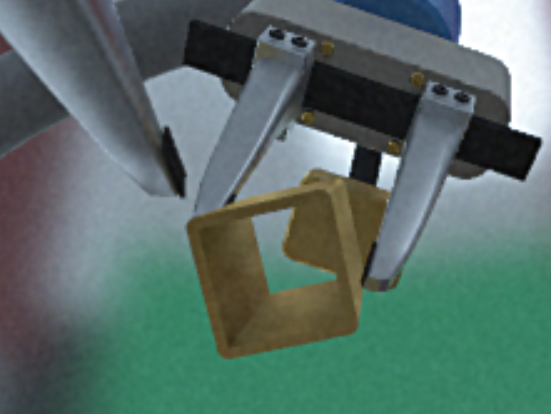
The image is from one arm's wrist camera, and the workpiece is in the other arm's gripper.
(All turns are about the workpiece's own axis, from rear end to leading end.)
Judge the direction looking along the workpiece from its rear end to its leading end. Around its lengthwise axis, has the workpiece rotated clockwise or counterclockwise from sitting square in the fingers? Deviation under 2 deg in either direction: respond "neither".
Clockwise
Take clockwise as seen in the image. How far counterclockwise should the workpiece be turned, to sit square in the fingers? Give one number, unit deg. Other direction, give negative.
-31.1
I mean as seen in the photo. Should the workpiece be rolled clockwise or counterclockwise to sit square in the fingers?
Clockwise
